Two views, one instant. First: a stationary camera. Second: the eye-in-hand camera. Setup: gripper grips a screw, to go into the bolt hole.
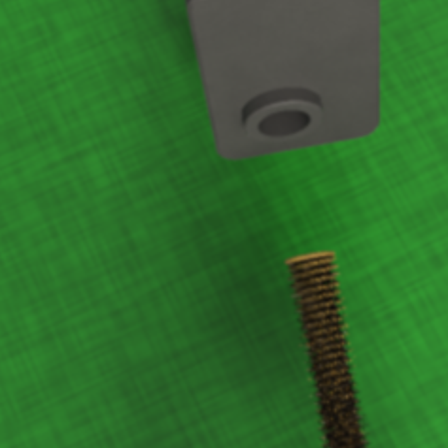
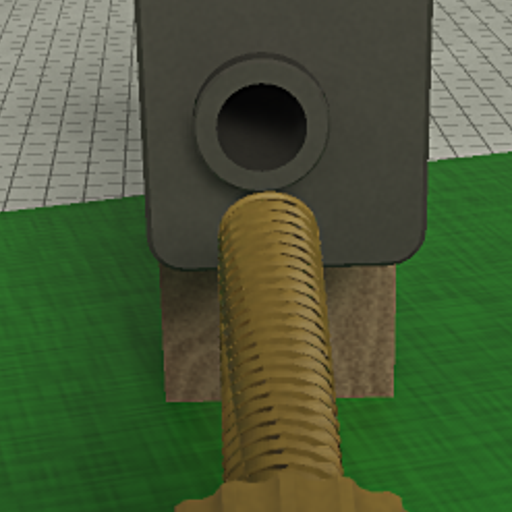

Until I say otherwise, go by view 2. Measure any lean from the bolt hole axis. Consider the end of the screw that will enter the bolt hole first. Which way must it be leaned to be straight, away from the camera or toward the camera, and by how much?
Away from the camera, 18°
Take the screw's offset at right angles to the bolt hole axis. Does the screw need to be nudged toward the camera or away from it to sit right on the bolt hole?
Toward it
